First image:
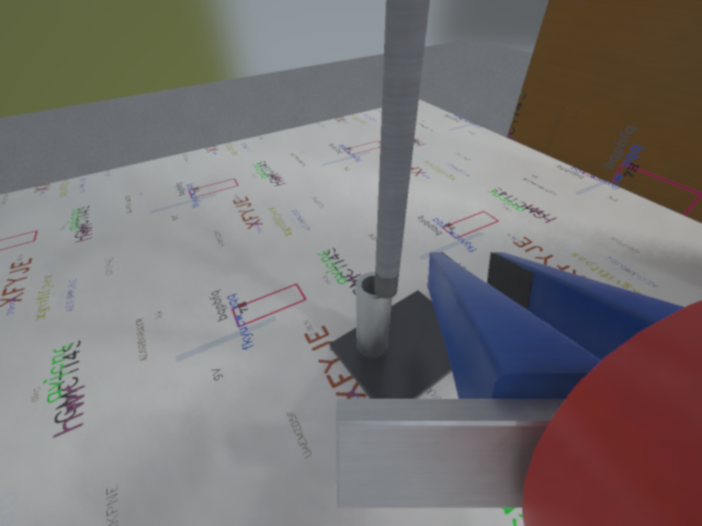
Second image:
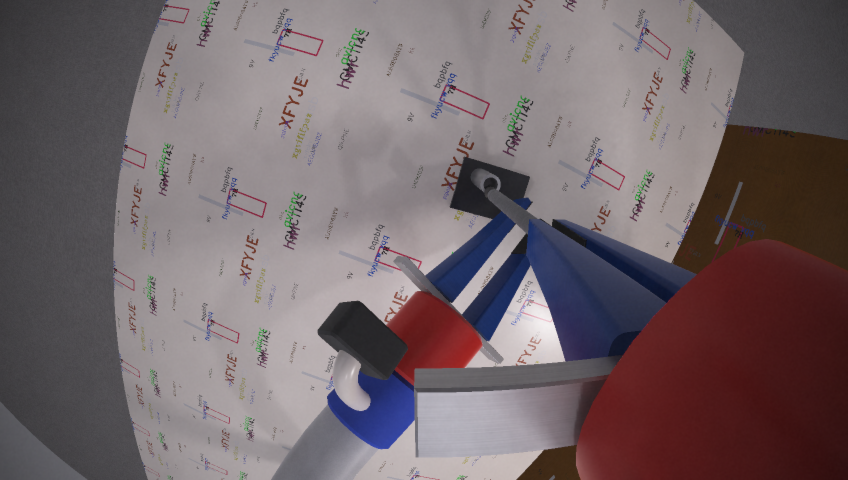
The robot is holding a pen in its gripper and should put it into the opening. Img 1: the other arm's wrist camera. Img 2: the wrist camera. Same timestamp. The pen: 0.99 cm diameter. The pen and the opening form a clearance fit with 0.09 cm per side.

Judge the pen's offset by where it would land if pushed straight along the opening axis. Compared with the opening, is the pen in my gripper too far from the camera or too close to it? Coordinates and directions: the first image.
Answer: It's too close to the camera.
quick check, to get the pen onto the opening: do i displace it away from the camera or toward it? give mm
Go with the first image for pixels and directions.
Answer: away from the camera, 3.8 mm
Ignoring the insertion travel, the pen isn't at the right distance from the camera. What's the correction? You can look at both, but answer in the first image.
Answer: Move it farther from the camera.
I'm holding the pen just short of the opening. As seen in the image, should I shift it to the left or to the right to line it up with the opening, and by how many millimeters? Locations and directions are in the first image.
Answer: To the left, 5.2 mm
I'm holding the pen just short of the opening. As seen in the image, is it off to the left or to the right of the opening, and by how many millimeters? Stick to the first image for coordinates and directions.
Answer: To the right, 5.2 mm
